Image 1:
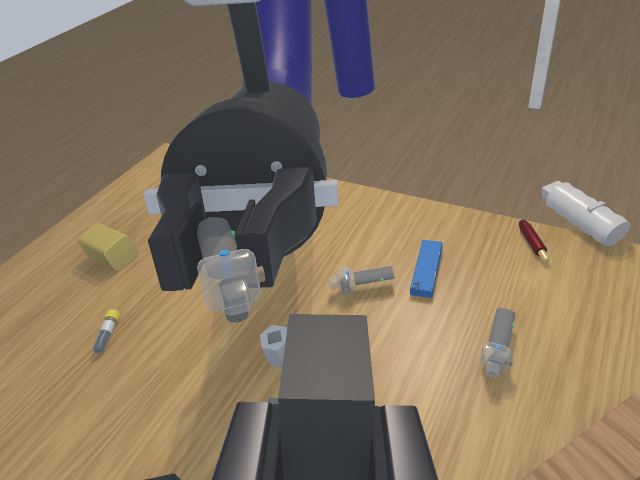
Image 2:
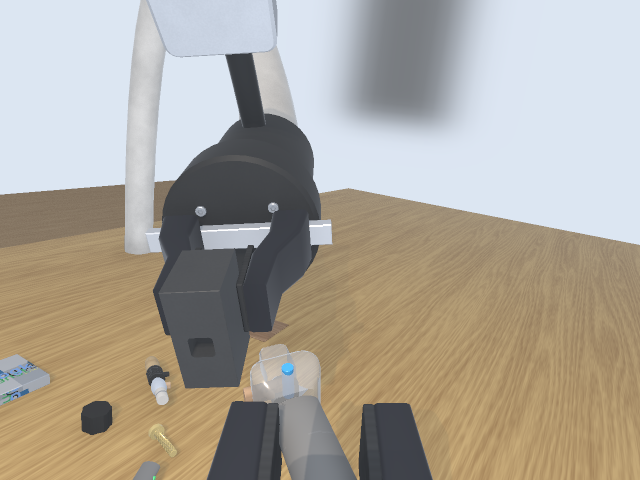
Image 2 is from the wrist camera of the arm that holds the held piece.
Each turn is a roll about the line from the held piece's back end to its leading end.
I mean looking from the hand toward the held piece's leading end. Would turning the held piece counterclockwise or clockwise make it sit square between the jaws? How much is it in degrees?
0°
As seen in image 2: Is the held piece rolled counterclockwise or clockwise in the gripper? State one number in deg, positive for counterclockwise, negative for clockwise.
0
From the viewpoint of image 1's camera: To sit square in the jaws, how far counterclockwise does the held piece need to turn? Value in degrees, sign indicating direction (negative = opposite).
0
